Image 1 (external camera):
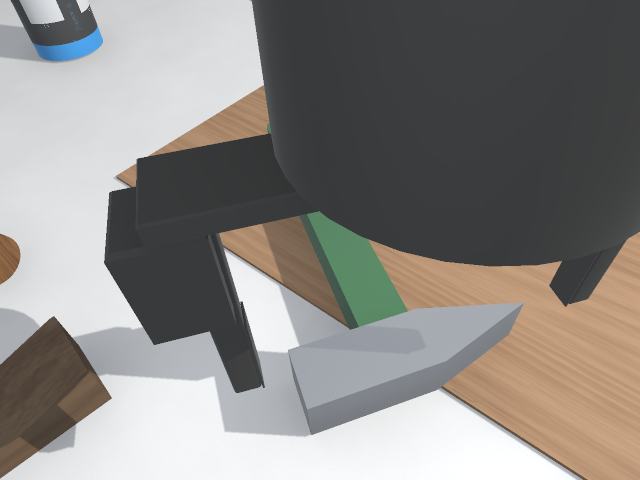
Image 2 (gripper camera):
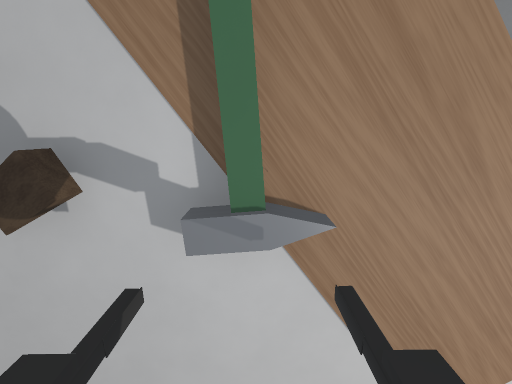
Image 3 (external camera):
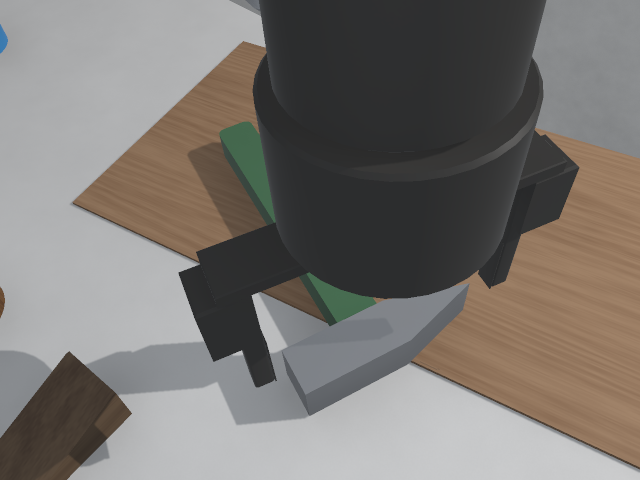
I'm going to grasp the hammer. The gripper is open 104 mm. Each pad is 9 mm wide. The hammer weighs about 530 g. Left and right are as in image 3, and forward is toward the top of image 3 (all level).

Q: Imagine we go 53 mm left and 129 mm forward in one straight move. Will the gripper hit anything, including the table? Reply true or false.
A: false
